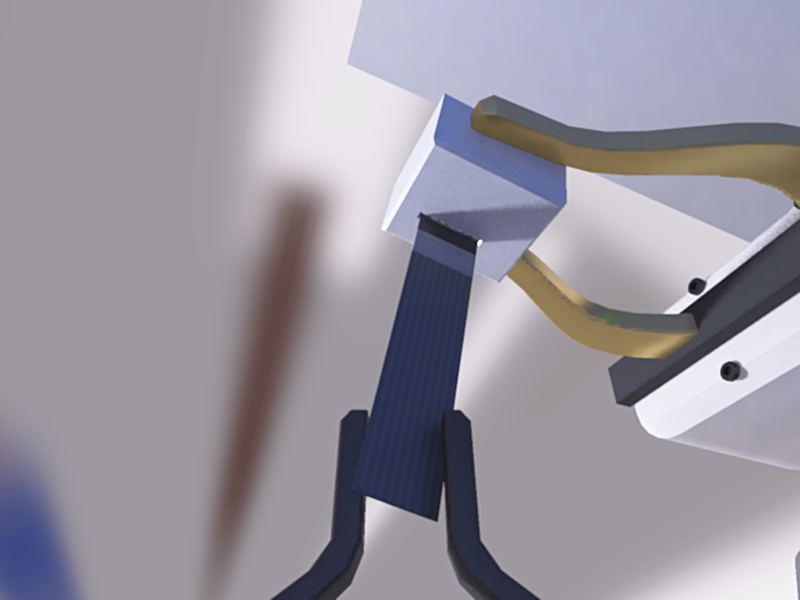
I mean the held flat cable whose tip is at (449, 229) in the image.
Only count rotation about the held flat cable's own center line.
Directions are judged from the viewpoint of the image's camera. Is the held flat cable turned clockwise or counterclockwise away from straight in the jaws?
clockwise
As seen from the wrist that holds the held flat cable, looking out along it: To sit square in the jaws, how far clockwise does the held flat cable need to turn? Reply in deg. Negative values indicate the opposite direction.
-24
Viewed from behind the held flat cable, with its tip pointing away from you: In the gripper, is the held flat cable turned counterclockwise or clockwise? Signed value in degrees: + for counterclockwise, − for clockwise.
-24
